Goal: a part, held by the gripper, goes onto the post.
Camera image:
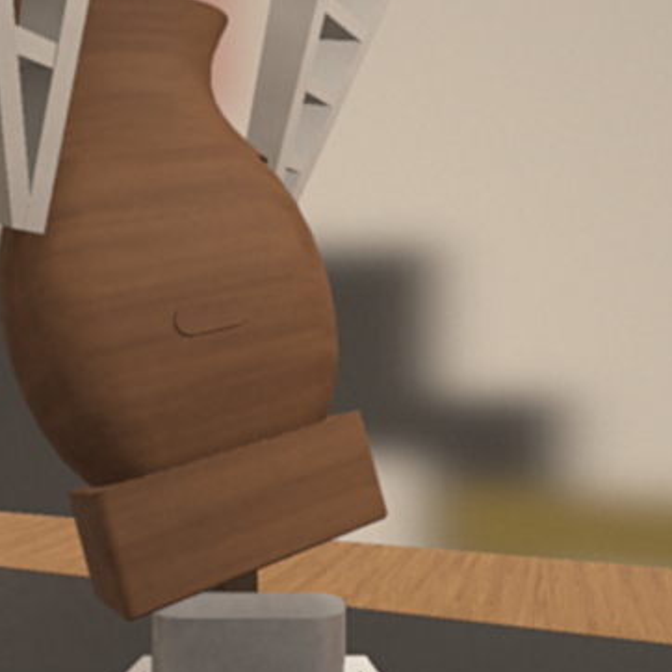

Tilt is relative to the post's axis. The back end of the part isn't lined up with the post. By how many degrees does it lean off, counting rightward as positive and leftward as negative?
-16°
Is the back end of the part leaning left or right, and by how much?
Left, 16°
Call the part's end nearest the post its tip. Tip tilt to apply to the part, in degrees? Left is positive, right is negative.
+16°
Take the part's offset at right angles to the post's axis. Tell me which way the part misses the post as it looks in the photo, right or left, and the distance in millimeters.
Left, 0.8 millimeters
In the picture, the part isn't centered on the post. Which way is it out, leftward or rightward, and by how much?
Leftward, 0.8 mm
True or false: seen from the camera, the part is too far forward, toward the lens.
True
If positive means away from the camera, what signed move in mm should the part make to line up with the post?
+3.7 mm
